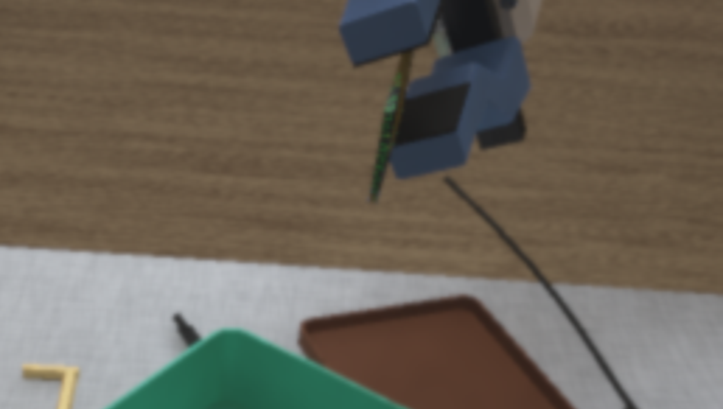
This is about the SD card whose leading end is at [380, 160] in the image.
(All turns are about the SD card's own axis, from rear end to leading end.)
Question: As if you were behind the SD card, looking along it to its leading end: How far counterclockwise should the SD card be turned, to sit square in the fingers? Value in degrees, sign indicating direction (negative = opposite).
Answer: -28
